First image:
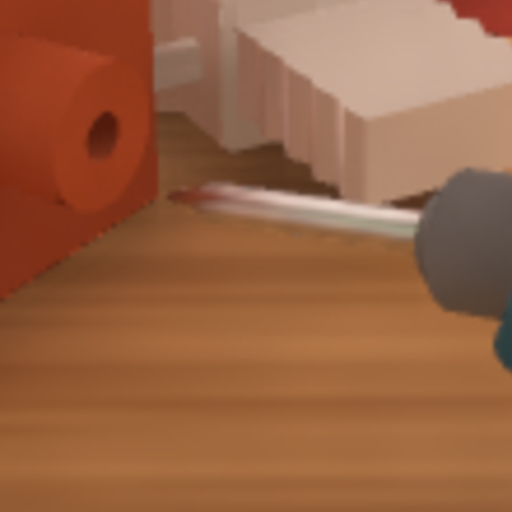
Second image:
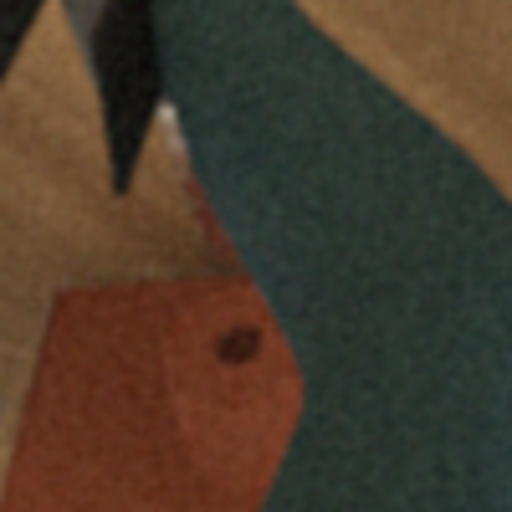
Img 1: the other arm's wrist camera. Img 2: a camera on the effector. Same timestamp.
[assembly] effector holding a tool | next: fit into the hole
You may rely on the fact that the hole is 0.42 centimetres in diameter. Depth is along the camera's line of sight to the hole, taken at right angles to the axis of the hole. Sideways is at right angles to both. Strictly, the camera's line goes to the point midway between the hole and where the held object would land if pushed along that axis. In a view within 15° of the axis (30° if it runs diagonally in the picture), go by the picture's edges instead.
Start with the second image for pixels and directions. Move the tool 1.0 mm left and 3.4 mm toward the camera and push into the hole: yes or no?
No. Tilt the tool's rear end 3 deg right and 8 deg away from the camera, pivoting on its tip. Then make that move, and slide it straight in.
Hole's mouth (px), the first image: (103, 137)
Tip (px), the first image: (168, 195)
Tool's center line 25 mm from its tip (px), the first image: (444, 237)
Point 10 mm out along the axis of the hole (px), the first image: (205, 168)
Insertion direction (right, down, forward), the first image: [-0.81, -0.23, 0.54]
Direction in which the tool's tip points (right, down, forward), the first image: [-0.80, -0.10, 0.60]
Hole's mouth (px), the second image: (238, 344)
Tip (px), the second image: (229, 260)
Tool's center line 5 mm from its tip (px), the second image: (217, 224)
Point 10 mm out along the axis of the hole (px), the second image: (216, 260)
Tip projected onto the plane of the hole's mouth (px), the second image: (243, 311)
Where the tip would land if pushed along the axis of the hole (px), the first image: (106, 176)
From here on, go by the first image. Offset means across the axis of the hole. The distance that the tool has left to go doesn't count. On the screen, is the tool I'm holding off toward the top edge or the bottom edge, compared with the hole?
bottom
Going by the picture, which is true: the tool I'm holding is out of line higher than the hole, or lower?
lower
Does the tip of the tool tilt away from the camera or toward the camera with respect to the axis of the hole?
Away
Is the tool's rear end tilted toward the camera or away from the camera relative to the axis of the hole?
Toward
